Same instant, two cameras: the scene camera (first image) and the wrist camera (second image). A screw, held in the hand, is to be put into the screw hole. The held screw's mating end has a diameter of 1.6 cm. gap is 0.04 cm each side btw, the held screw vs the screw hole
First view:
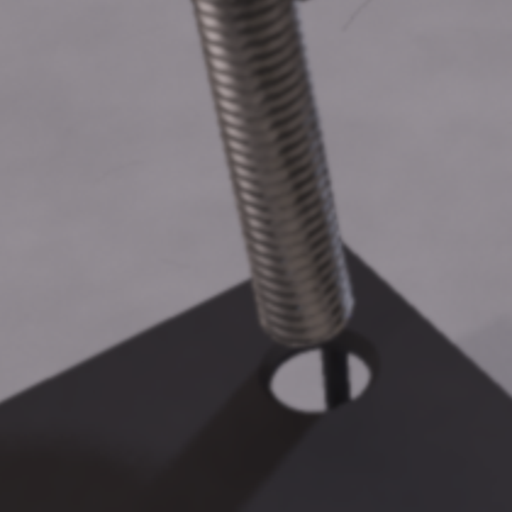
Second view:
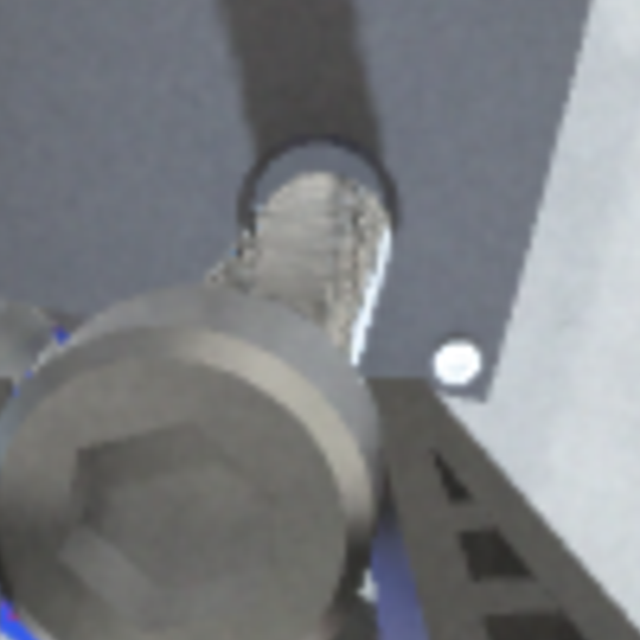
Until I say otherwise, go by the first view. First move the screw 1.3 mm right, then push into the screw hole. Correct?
No. Tilt the screw's back end 4° right and 9° away from the camera, pivoting on its tip. Then make that move, and slide it straight in.
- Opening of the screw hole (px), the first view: [319, 368]
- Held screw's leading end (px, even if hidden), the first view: [307, 313]
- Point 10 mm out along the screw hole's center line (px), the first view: [315, 323]
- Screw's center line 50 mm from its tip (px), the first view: [266, 107]
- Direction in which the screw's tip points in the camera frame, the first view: [0.03, 0.78, 0.62]
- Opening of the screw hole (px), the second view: [318, 211]
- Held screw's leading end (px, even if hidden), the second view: [324, 236]
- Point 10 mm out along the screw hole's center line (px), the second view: [316, 236]
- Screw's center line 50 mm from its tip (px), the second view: [274, 331]
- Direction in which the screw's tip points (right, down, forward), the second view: [0.17, 0.00, 0.99]
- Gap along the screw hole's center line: 12.4 mm
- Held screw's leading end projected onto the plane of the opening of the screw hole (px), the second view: [326, 205]
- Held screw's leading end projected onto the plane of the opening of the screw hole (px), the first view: [311, 368]
